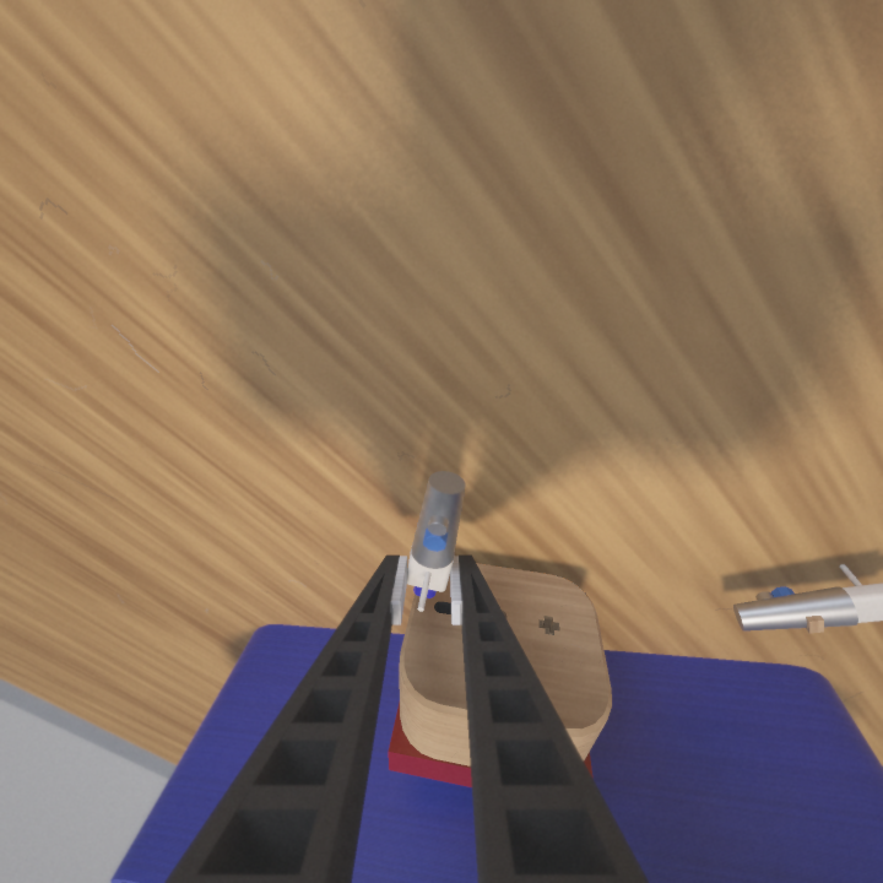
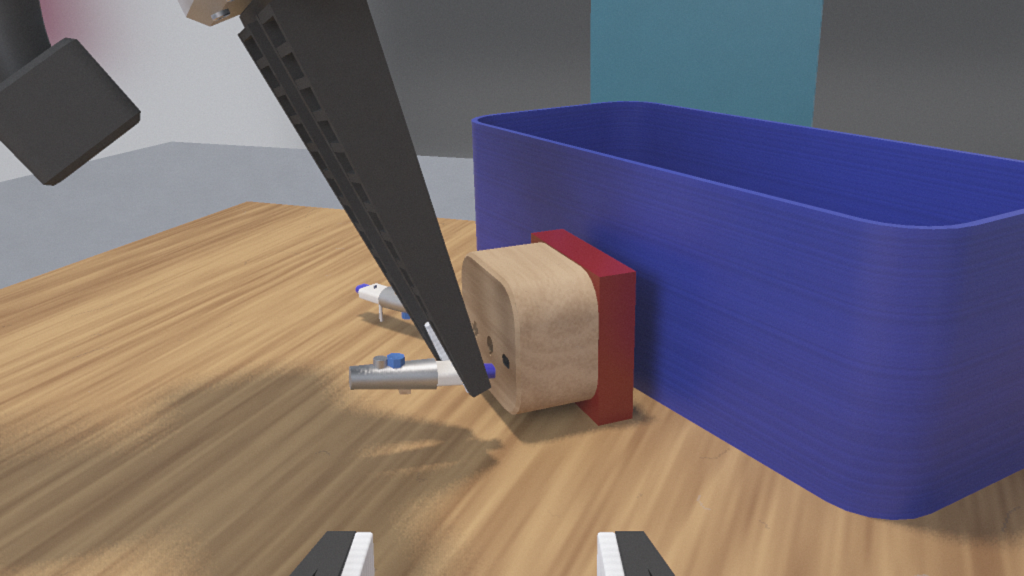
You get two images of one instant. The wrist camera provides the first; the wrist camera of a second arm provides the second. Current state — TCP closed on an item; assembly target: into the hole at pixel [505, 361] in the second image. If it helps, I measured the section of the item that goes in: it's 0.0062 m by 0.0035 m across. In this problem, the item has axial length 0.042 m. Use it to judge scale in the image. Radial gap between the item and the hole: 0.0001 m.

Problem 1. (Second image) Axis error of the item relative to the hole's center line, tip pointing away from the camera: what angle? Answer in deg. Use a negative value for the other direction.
-3

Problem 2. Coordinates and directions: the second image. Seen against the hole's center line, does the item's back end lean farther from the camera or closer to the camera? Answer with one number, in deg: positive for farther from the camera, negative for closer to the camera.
3

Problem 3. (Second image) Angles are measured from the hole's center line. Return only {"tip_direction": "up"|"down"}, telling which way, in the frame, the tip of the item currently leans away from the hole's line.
{"tip_direction": "down"}

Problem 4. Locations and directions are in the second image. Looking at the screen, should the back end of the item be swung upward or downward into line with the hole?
downward

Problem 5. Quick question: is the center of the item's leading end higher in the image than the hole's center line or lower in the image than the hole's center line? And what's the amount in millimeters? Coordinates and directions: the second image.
lower, 2 mm

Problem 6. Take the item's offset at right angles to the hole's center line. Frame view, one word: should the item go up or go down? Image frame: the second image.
up

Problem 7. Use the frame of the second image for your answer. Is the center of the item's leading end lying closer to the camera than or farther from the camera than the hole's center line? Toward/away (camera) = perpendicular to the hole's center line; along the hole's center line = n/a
closer

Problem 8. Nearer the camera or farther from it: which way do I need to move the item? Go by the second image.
Farther from it.

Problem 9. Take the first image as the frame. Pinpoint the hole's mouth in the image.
(445, 607)

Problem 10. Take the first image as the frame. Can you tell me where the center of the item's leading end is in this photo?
(424, 591)

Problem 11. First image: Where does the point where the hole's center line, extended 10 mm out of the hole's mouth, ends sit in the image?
(447, 584)

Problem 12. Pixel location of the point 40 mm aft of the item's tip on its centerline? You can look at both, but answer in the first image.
(445, 489)

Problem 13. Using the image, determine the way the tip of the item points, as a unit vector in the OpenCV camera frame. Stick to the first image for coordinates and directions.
[-0.14, 0.77, 0.63]

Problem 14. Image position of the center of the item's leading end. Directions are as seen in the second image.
(493, 370)

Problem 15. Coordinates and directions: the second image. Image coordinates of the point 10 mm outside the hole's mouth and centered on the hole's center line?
(475, 366)

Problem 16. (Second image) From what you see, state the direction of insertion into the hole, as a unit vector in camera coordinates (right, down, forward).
[0.93, -0.14, 0.33]

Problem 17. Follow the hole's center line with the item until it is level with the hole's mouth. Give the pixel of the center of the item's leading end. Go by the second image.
(513, 367)

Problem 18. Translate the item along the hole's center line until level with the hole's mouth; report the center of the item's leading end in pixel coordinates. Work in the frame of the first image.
(423, 606)

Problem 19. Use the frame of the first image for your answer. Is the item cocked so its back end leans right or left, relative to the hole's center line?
right

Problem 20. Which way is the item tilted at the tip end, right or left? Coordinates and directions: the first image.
Left
